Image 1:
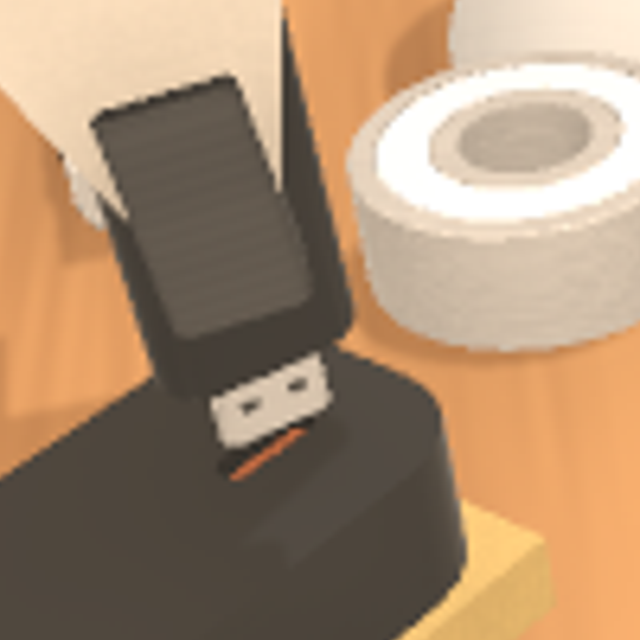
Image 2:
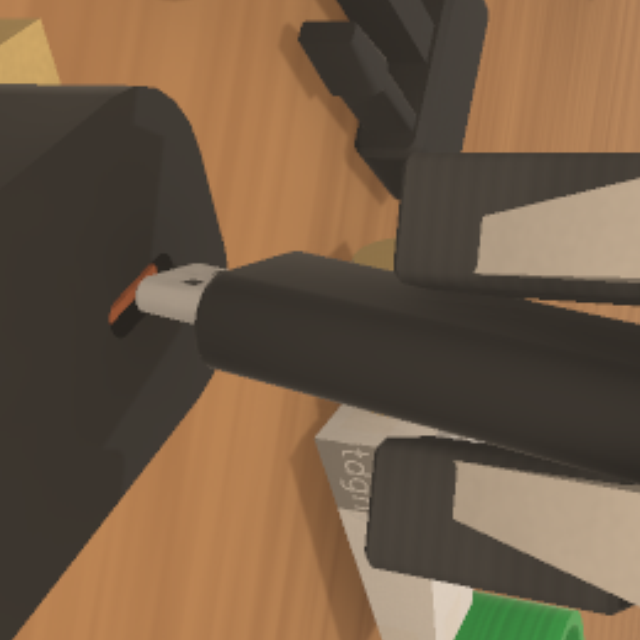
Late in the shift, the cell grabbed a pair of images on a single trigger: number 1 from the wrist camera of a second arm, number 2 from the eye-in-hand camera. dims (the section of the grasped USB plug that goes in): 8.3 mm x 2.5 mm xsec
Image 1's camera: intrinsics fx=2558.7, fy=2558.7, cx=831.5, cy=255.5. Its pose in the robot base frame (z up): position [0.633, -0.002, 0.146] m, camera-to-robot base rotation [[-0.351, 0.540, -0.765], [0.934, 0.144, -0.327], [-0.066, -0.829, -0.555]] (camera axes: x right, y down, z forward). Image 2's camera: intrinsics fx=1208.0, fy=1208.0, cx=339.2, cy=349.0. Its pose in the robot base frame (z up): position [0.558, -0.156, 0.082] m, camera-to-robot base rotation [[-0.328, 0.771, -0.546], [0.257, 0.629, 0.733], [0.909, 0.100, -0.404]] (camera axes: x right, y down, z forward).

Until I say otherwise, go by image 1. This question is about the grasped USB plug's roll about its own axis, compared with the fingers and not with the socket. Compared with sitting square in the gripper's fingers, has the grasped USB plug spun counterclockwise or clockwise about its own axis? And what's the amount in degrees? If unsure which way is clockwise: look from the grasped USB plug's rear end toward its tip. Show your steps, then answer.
Across its tip, its midline runs from [223, 442] to [327, 396]
Square in the fingers, that would run from [219, 432] to [332, 405]
So it's rolled about 16° counterclockwise
So: 16 degrees counterclockwise
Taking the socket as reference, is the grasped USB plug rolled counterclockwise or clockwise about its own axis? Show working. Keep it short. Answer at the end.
Across its tip, its midline runs from [223, 442] to [327, 396]
Matched to the socket, that would run from [235, 453] to [315, 385]
So it's rolled about 22° clockwise
So: clockwise
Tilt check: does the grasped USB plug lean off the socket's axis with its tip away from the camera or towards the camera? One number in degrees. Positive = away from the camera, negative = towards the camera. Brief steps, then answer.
If it were straight, the grasped USB plug would be seen about 55° from end-on
It's seen about 48° from end-on
Its rear end leans 55 - 48 = 7° towards the camera, so its tip points away from the camera
So: 7
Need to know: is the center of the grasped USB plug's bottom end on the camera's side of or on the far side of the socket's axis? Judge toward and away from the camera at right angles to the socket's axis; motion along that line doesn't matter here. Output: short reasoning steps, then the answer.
Image 1: tip at [276, 419], socket at [265, 443]
Image 2: tip at [168, 285], socket at [142, 294]
Let g be the gap along the axis, d the offset away from image 1's camera, and s the offset to the right in image 1
s ≈ 1.1 mm
In image 1 it looks 1.6 mm out along the axis: 0.81 g + 0.59 d = 1.6
In image 2 it looks -0.8 mm across the axis (down is positive): -1.0 d = -0.8
Solving: g = 1.4 mm, d = 0.8 mm
So: far side
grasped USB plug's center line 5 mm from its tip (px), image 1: [262, 369]
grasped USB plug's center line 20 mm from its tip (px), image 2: [420, 346]
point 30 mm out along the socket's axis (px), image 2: [553, 334]
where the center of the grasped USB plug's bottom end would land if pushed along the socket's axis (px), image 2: [152, 284]
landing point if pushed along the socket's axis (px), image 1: [279, 433]
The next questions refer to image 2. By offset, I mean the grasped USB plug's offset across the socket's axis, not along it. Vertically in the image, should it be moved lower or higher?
Lower
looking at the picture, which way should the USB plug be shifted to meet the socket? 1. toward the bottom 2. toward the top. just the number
1
